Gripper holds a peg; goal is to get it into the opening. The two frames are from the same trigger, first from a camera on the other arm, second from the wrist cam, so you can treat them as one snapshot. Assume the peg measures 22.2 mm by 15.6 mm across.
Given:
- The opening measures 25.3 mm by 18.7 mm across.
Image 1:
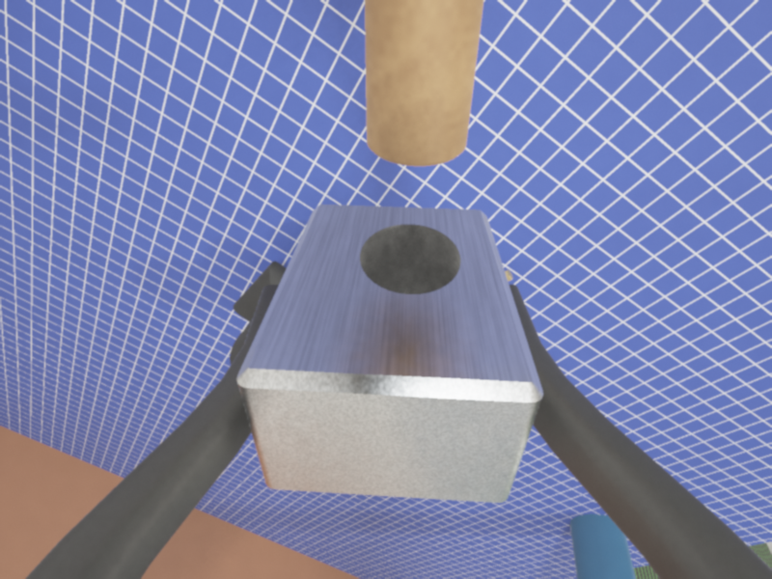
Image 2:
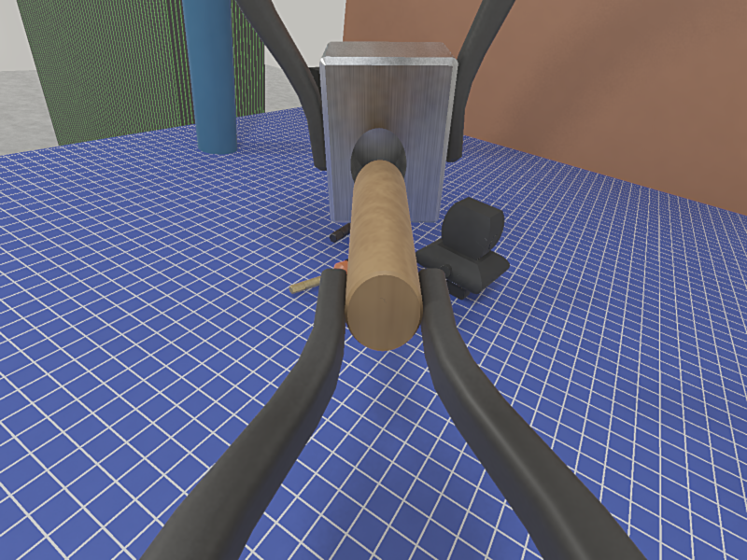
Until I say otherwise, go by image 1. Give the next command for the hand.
It's lined up and straight, so guide it straight in.
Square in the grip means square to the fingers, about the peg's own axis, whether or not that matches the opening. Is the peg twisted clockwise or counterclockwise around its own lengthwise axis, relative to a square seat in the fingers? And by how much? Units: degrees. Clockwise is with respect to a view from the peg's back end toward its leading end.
0 degrees
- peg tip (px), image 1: (416, 143)
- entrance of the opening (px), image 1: (410, 254)
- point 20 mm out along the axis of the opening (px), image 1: (415, 146)
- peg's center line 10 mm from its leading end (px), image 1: (419, 73)
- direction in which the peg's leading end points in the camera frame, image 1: [-0.01, 0.81, 0.58]
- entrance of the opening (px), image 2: (378, 166)
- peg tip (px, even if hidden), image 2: (379, 195)
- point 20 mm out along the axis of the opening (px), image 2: (379, 194)
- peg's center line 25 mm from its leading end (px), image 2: (381, 243)
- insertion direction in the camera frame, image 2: [-0.01, -0.63, 0.77]
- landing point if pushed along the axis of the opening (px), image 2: (378, 166)
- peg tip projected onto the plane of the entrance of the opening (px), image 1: (410, 254)
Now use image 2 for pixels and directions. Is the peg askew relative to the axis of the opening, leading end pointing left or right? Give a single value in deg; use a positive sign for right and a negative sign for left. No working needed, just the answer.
0
